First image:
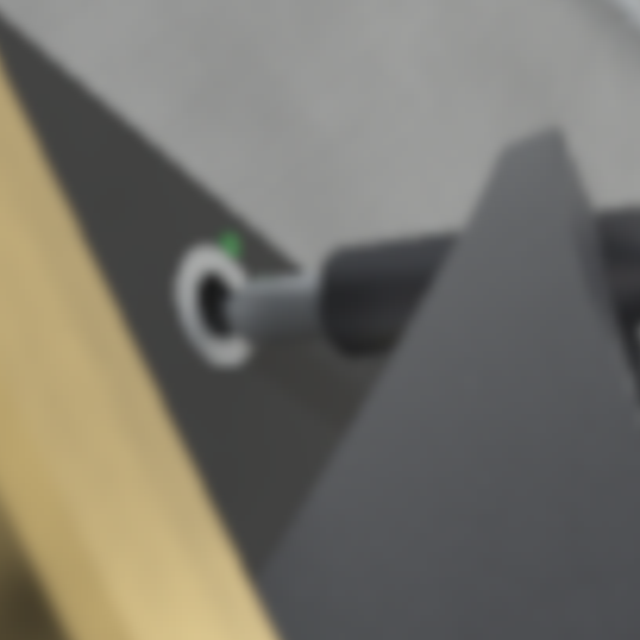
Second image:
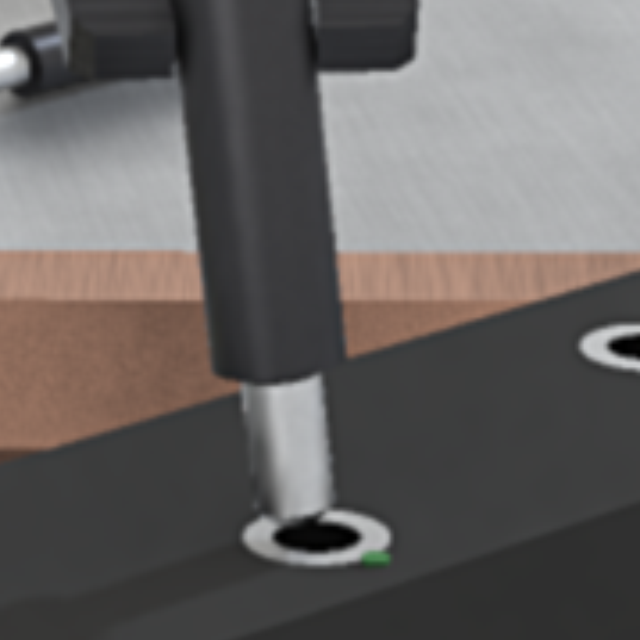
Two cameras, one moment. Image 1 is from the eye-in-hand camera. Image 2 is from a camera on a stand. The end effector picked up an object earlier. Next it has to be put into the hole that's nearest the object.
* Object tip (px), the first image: (243, 315)
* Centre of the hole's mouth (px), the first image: (217, 306)
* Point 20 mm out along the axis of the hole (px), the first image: (416, 248)
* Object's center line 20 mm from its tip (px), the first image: (443, 290)
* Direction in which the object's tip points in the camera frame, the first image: [-0.87, 0.15, 0.47]
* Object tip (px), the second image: (295, 516)
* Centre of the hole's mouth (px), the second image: (316, 537)
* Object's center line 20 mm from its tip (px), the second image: (265, 234)
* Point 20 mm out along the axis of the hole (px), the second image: (319, 261)
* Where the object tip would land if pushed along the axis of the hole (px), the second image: (295, 540)
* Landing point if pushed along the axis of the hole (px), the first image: (226, 320)

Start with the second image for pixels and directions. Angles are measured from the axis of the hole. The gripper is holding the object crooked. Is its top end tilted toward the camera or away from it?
away

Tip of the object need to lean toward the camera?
No

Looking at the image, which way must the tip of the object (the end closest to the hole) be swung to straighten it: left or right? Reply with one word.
left

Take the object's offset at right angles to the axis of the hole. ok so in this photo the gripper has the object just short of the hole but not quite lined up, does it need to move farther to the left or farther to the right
farther to the right
